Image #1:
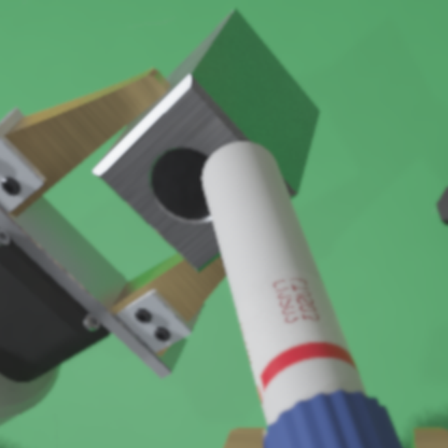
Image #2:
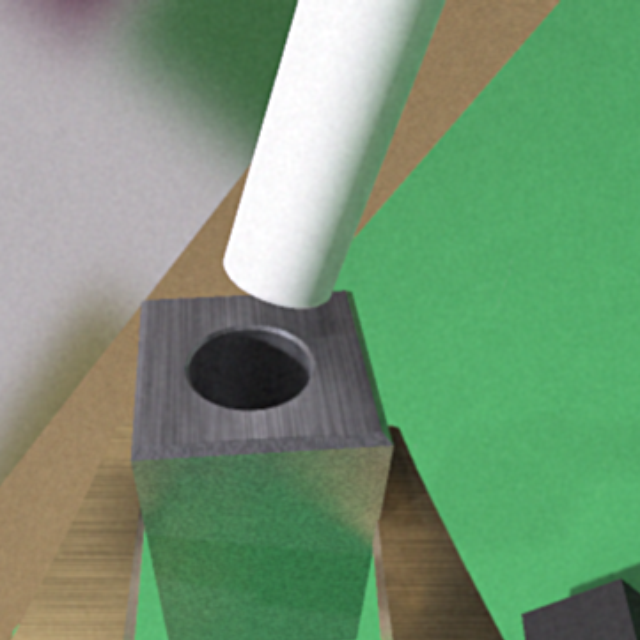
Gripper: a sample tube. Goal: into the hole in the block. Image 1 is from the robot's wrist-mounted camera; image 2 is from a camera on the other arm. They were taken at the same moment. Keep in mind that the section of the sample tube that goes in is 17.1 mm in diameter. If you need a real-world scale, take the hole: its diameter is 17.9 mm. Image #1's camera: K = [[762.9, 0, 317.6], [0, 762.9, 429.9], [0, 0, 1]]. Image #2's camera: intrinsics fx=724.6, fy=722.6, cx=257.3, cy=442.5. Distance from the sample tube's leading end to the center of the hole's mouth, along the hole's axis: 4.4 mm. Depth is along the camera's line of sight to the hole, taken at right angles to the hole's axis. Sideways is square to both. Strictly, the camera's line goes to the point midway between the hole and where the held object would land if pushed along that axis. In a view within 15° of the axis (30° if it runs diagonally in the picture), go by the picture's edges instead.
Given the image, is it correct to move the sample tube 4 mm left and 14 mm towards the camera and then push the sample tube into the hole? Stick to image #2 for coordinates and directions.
Not yet. Tilt the sample tube's back end 17° left and 12° towards the camera, pivoting on its tip. Then make that move, and push it straight in.
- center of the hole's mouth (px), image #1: (187, 186)
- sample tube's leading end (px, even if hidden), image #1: (240, 175)
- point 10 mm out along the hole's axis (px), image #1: (178, 205)
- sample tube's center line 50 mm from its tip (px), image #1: (288, 320)
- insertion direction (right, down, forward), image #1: [0.10, -0.67, 0.73]
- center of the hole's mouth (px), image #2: (249, 365)
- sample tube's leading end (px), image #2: (275, 283)
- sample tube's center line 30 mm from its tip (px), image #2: (345, 77)
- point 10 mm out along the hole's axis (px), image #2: (248, 309)
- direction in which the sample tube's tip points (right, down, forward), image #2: [-0.29, 0.78, 0.56]
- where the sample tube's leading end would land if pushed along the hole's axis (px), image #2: (275, 306)
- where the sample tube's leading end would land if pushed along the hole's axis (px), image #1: (243, 167)
